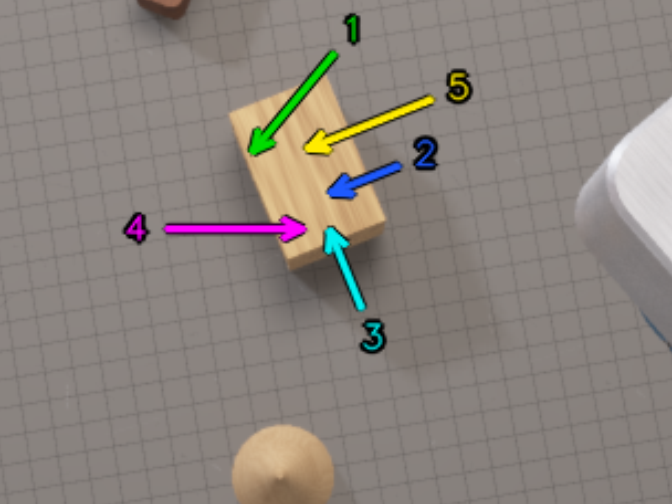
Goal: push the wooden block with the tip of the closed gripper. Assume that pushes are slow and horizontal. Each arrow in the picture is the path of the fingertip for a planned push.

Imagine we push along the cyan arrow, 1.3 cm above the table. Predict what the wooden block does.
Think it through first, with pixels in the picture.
The push goes from (361, 307) to (330, 231).
In the picture, it goes mostly up.
The center of mass is at (307, 175).
The push's line passes through the center of mass.
Pushing up, through the center of mass, slides it with almost no turn.
Answer: It slides along with almost no turn.
